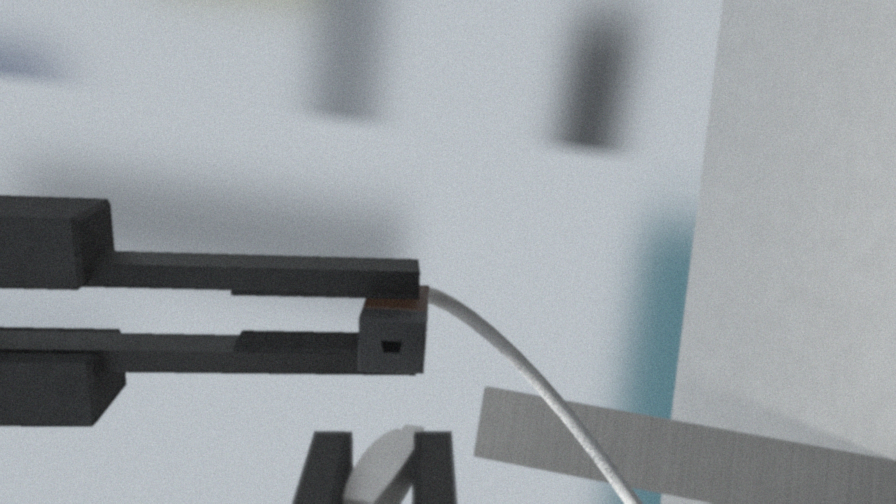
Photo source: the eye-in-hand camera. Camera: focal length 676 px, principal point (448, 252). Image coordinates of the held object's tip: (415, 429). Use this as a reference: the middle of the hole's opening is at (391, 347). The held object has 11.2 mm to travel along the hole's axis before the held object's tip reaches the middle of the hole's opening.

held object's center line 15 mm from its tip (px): (392, 464)
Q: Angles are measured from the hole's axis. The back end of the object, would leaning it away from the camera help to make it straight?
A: Yes
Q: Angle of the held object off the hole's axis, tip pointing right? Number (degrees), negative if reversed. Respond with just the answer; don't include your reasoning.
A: 14
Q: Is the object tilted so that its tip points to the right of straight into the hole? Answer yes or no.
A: yes
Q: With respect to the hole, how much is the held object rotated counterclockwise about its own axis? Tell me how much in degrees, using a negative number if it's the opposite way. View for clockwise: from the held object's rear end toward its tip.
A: 2
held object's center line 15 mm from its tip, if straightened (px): (411, 474)
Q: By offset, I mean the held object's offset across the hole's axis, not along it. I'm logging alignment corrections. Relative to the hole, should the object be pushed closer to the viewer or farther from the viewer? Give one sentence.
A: It should be pushed closer to the viewer.
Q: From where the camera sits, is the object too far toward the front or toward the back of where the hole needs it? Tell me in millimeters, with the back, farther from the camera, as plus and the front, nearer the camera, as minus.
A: +12.1 mm
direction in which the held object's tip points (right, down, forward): [0.24, -0.15, 0.96]
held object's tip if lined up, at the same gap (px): (386, 370)
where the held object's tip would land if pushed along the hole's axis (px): (418, 402)
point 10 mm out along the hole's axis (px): (387, 368)
